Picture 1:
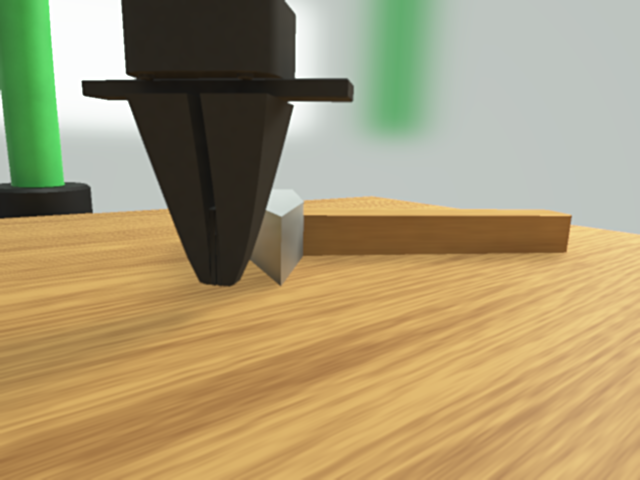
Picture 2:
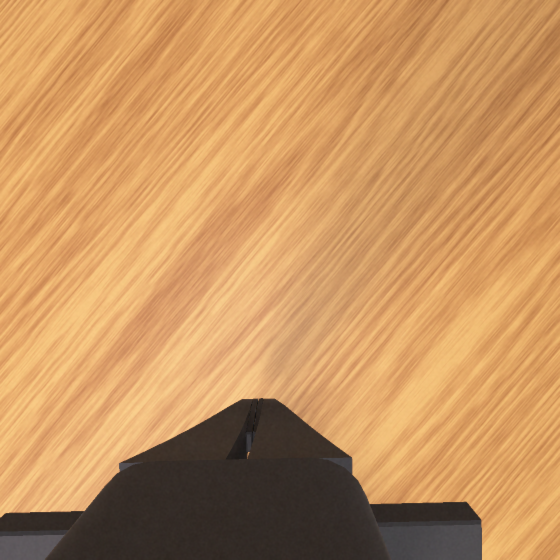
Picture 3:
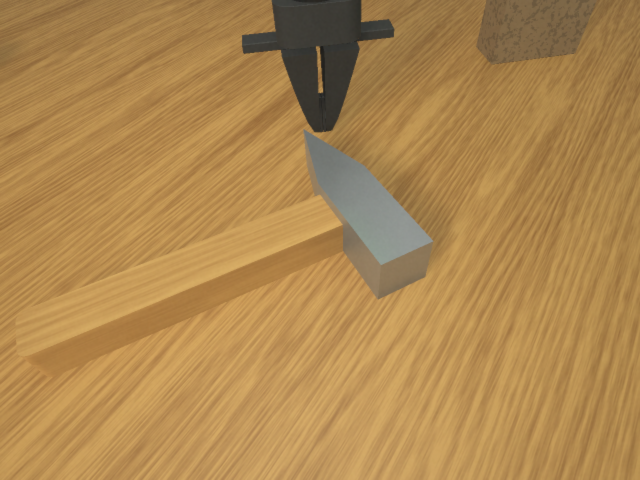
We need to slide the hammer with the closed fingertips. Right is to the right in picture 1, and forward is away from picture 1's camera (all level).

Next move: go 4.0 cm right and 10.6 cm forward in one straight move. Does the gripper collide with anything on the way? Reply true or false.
true
